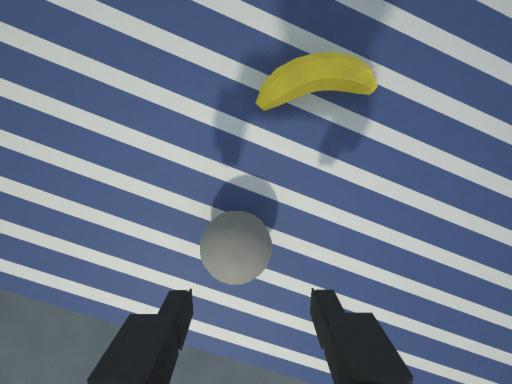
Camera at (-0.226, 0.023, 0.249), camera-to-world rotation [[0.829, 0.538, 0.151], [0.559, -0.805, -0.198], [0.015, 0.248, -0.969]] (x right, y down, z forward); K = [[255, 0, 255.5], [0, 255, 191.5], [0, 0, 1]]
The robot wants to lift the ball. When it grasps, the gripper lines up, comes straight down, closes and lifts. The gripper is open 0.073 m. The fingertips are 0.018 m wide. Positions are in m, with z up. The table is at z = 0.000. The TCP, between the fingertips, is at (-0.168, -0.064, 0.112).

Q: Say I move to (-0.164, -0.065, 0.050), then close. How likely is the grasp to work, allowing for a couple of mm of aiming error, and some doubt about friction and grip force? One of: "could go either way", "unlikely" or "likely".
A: unlikely

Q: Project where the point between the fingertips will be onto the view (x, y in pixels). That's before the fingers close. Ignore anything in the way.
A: (254, 255)

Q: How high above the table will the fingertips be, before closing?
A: 0.050 m
